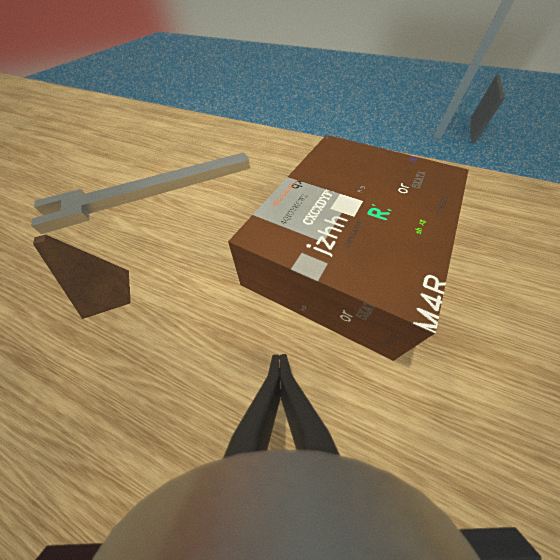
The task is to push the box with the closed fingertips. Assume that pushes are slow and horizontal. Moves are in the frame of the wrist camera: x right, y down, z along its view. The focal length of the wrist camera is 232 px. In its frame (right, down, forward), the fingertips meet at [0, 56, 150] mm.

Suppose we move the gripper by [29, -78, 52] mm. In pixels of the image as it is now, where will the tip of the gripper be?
[313, 253]

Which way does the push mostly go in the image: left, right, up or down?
up

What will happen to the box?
It slides, and turns clockwise by about 15° (seen from above).
